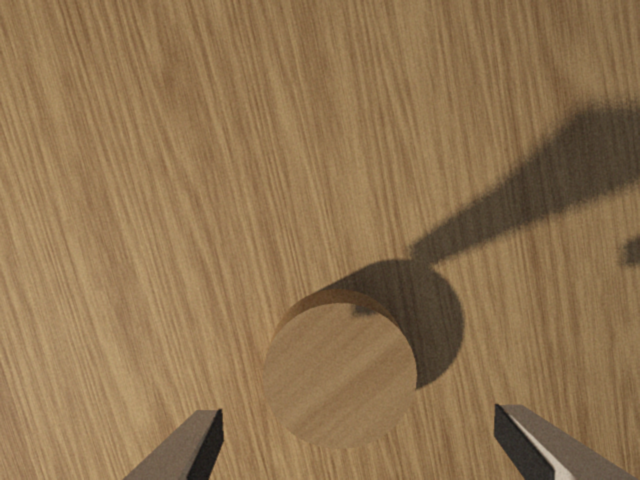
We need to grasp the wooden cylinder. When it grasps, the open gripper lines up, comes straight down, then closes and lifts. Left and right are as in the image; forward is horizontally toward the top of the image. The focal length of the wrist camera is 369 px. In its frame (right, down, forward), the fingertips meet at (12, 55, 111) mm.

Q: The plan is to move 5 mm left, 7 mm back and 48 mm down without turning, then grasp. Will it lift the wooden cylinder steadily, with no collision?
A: Yes

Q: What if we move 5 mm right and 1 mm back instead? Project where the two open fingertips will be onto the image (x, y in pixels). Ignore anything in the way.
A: (238, 427) and (508, 422)

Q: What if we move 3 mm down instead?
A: (226, 417) and (488, 412)

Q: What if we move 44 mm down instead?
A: (250, 359) and (445, 356)

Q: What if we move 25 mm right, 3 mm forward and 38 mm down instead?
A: (309, 358) and (512, 354)

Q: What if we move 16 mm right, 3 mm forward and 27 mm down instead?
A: (285, 372) and (503, 368)

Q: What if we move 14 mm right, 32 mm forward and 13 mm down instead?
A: (275, 307) and (525, 302)
